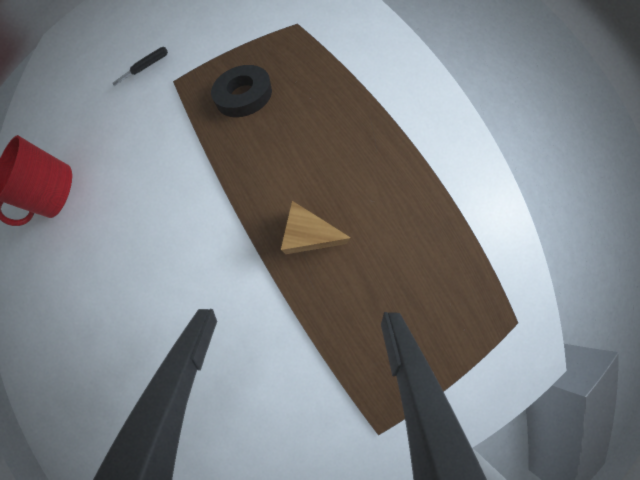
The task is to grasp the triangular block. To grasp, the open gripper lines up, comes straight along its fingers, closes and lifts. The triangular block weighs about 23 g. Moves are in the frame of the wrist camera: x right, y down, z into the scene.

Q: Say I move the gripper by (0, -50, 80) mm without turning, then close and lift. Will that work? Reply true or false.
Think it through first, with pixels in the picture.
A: Open fingertips: (249, 233) and (361, 234)
Their height above the table: 24 mm
Way in: clear.
The fingers overlap it by 16 mm from their tips.
Width at the pads: 57 mm
Once gripped, the pads press on it head-on.
Weight: about 23 g
Center of mass: (308, 233)
The pads can hold that.
Answer: true

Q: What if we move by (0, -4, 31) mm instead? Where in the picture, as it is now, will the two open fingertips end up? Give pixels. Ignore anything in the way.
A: (231, 297) and (371, 299)

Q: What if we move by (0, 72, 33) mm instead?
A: (240, 389) and (366, 392)
